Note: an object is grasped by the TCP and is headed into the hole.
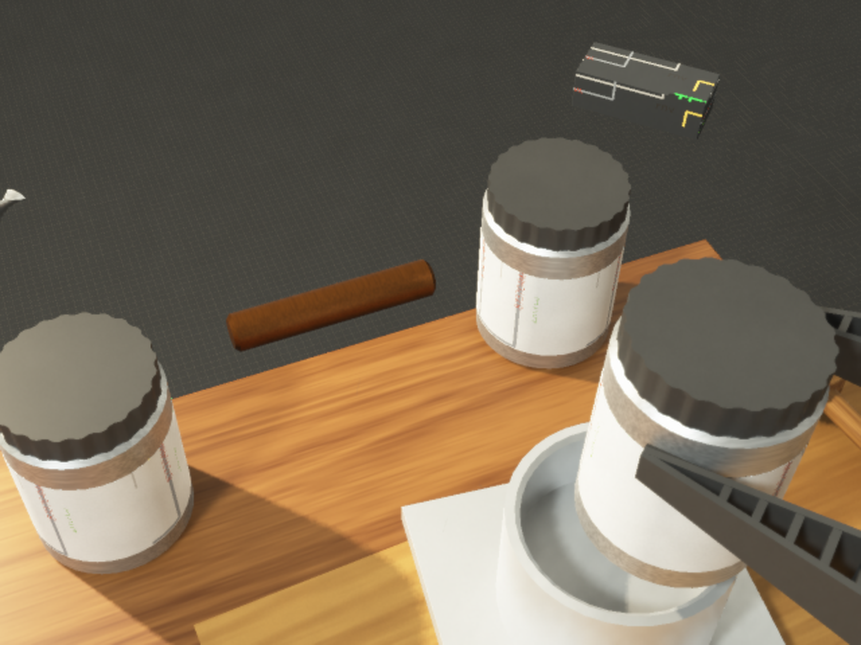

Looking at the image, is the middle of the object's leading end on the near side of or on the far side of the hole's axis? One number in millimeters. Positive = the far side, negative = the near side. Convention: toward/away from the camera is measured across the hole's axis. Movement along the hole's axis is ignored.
-2.1
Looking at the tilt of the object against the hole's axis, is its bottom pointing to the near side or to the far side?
near side
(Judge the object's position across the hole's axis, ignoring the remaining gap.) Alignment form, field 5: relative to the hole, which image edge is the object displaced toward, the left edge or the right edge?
Right edge
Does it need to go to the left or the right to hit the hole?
left
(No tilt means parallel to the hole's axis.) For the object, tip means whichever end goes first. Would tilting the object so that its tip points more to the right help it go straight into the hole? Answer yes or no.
yes
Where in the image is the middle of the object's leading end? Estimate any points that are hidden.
[667, 508]
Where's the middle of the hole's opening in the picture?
[624, 516]
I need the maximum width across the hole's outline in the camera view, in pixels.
213 px
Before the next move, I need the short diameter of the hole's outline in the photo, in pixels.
173 px
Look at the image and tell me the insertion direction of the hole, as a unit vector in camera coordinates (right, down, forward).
[-0.01, 0.68, 0.74]
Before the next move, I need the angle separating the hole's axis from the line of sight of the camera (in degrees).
34°
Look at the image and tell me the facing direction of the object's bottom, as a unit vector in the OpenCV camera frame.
[-0.06, 0.70, 0.71]
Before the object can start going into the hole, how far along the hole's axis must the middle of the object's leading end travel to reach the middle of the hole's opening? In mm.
14.9 mm
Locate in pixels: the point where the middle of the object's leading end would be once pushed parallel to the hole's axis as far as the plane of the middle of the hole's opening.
[660, 532]
